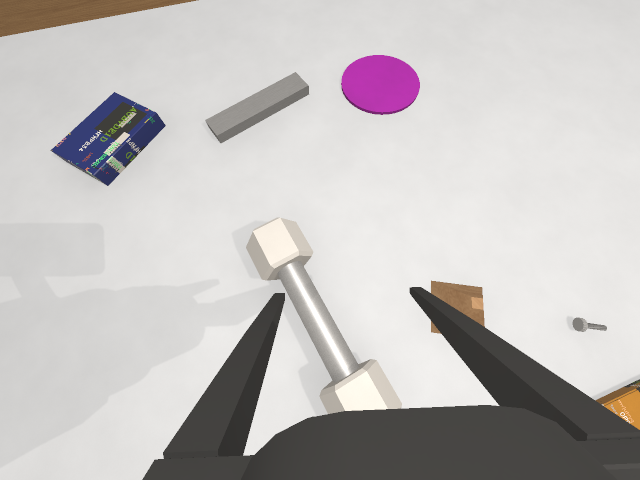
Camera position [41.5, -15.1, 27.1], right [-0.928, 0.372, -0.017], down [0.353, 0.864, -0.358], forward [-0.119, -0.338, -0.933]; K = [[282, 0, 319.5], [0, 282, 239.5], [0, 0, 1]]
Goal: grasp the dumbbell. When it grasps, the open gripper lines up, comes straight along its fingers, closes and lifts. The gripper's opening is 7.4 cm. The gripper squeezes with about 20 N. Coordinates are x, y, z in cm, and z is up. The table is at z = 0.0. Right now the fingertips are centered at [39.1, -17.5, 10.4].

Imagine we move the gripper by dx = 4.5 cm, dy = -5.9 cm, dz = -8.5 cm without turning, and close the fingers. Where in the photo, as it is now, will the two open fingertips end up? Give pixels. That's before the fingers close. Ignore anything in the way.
[230, 270] and [310, 267]

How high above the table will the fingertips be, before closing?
1.9 cm

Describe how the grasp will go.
It swings in the fingers, since they grip too far from its center of mass.

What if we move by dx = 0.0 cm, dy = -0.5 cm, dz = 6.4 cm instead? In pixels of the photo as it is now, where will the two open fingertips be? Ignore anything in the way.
[259, 255] and [450, 247]

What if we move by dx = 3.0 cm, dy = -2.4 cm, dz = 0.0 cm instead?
[225, 277] and [346, 272]
